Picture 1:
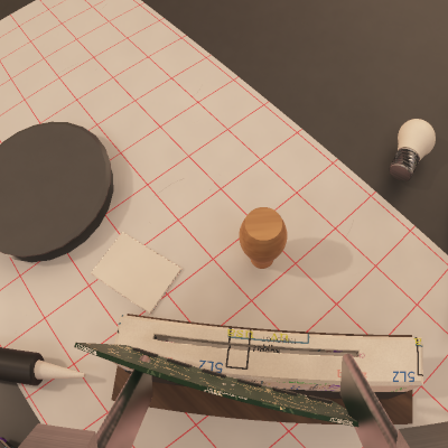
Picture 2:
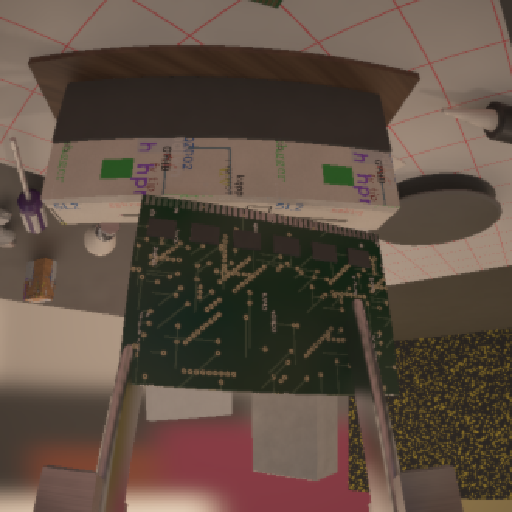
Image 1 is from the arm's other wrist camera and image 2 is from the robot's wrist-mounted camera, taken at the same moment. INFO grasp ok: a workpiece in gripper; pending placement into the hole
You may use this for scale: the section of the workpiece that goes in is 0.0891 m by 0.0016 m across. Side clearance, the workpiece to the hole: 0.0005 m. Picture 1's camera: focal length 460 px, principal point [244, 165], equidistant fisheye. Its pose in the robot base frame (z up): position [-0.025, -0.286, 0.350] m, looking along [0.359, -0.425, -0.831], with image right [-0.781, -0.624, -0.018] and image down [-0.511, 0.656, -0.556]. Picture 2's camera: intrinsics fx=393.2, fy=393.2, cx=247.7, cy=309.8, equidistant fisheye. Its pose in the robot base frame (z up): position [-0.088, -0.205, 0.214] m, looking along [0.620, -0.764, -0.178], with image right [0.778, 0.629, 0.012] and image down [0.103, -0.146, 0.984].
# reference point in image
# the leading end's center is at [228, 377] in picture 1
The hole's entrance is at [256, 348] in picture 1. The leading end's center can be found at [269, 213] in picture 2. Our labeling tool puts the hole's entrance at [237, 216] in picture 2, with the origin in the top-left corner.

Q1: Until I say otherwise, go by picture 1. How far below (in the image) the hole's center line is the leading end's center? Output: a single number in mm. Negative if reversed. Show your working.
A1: Leading end at [228, 377], hole at [256, 348]
Gap along the axis ≈ 5.3 mm
Pushed straight in, it lands at [228, 379]
Its miss has a component of 31.4 px down in the image
Scale that way ≈ 2.25 px/mm
Offset = 31.4 / 2.25 = 14.0 mm
Answer: 14.0
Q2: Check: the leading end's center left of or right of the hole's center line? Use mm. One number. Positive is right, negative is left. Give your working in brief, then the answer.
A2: Leading end at [228, 377], hole at [256, 348]
Gap along the axis ≈ 5.3 mm
Pushed straight in, it lands at [228, 379]
Its miss has a component of 27.3 px left
Scale that way ≈ 2.35 px/mm
Offset = 27.3 / 2.35 = 11.6 mm
Answer: -11.6
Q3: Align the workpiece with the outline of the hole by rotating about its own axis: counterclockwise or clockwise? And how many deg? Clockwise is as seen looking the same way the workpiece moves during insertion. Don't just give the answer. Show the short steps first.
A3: Across its leading end, its midline runs from [131, 348] to [327, 401]
Matched to the hole, that would run from [128, 364] to [330, 384]
So it's rolled about 10° clockwise
Answer: 10° counterclockwise
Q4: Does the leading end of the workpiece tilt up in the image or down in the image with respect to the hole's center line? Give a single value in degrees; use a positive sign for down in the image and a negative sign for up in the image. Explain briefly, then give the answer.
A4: Leading end at [228, 377]
50 mm back along its center line: [221, 389]
If it were straight, that would be at [220, 357]
The difference has a component of 30.9 px down in the image
At about 3.12 px/mm, that's 30.9 / 3.12 = 9.9 mm
Its tail end leans asin(9.9 / 50) = 11° that way, so its leading end points up in the image
Answer: -11
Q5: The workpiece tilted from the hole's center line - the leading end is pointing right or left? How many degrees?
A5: 1° left
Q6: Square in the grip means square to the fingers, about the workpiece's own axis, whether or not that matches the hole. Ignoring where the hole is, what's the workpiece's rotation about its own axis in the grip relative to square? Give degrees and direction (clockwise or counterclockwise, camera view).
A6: 16° clockwise
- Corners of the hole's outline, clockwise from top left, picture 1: [157, 334], [356, 350], [356, 356], [156, 339]
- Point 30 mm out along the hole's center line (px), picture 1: [256, 332]
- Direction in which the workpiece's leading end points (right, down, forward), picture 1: [0.00, 0.38, 0.92]
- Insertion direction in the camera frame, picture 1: [0.02, 0.56, 0.83]
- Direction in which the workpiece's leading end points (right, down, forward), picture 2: [0.00, -0.93, 0.37]
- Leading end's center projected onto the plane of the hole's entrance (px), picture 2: [269, 200]
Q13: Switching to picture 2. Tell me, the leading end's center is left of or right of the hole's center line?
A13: Right
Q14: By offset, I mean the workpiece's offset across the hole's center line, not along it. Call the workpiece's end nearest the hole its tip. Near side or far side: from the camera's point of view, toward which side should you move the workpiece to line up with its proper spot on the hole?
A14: Far side
